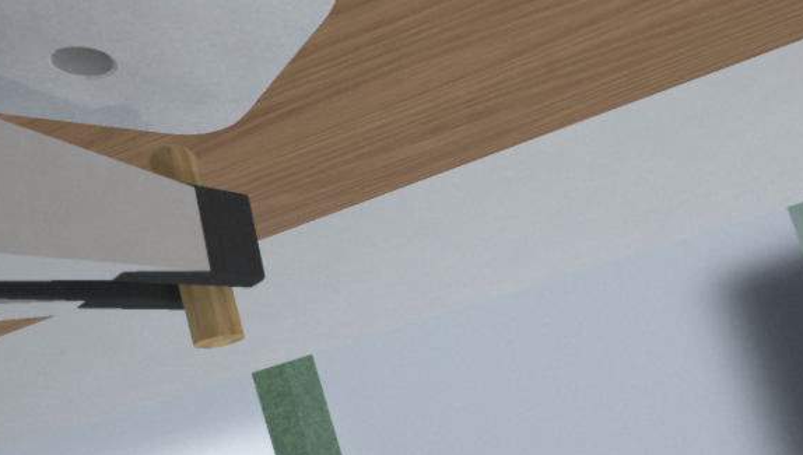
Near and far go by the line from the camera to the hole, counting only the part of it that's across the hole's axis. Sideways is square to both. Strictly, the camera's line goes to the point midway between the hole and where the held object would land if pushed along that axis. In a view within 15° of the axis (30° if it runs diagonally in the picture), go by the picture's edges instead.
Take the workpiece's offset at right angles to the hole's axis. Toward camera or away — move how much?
4.3 mm toward the camera.
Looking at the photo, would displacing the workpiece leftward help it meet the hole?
Yes
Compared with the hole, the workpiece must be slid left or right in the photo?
Left
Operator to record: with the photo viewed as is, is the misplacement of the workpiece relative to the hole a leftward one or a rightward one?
Rightward
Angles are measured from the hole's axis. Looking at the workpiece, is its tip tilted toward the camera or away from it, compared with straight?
away
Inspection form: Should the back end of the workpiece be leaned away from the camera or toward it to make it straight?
The back end should be leaned 2° away from the camera.
